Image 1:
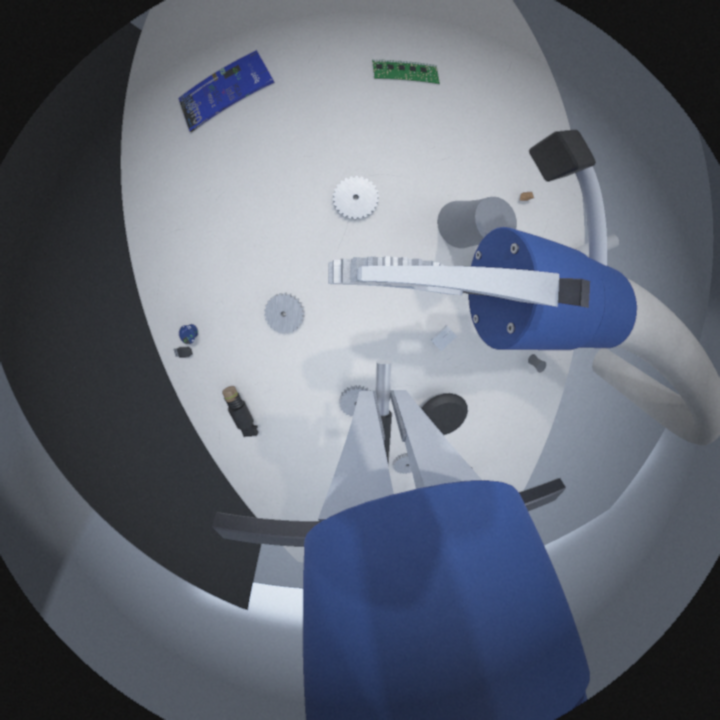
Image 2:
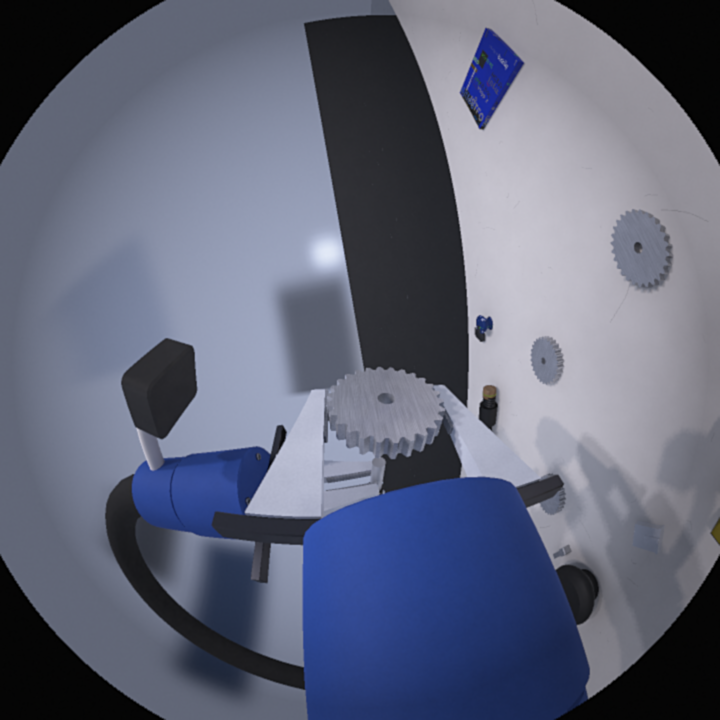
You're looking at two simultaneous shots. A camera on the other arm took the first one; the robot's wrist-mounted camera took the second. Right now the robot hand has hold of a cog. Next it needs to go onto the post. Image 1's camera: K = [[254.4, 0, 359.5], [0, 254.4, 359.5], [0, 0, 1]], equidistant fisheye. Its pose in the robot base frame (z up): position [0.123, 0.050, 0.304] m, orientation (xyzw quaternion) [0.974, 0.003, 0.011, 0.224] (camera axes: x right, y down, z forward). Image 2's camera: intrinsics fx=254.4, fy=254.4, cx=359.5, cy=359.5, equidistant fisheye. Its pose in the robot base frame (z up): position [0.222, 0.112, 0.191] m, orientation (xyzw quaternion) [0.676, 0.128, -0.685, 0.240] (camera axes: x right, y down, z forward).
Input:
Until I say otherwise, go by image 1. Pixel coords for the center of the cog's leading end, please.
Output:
(385, 284)
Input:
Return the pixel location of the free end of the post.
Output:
(383, 361)
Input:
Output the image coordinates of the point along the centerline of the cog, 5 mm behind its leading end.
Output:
(385, 273)
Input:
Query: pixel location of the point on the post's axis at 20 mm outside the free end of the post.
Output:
(384, 319)
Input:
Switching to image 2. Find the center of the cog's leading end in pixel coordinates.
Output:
(384, 414)
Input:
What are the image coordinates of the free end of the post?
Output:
(378, 462)
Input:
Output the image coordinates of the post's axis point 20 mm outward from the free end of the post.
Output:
(381, 438)
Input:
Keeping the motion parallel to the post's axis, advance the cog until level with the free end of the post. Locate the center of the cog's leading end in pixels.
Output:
(378, 462)
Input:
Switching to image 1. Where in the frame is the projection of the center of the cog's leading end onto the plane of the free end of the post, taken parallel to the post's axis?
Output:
(383, 361)
